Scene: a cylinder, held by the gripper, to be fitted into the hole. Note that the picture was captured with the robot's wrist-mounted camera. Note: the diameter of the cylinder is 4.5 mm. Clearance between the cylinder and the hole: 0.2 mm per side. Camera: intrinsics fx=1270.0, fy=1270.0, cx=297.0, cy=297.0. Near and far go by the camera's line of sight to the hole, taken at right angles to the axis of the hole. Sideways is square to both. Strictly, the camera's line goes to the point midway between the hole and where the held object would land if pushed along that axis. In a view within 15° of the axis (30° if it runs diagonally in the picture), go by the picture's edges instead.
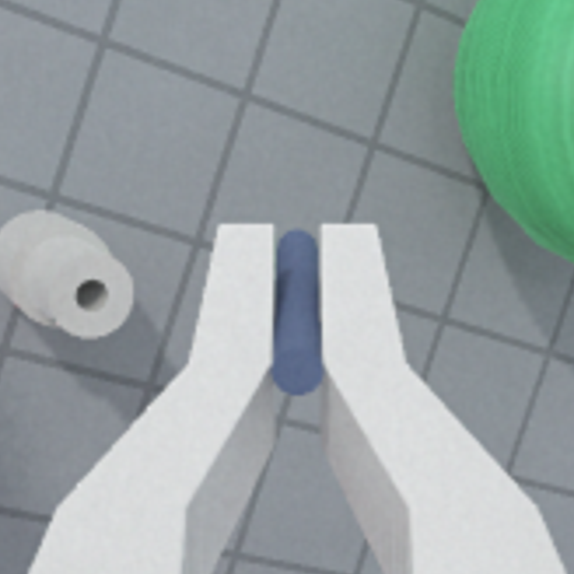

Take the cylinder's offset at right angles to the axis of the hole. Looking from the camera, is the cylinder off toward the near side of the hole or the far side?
Far side

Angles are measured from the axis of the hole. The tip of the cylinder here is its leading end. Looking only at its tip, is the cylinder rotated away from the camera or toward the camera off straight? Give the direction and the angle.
Away from the camera, 17°

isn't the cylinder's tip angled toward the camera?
no

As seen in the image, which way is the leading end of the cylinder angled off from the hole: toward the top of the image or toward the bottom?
top

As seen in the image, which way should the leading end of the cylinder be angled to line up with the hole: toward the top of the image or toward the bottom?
bottom

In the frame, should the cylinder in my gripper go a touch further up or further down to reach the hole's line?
down

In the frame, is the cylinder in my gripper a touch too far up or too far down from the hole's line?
up
